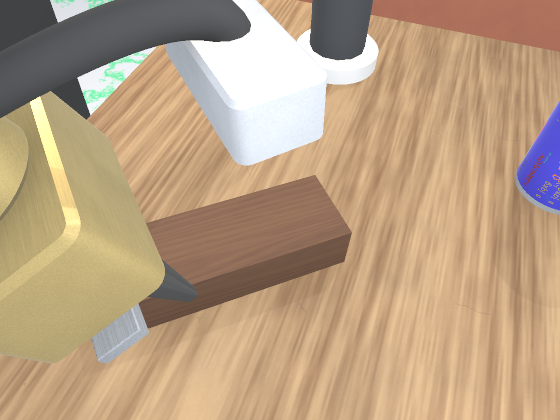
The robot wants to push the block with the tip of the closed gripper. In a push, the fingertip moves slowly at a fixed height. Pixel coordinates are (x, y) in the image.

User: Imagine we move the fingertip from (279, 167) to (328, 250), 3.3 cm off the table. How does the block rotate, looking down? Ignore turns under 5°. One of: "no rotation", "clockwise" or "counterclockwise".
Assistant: clockwise
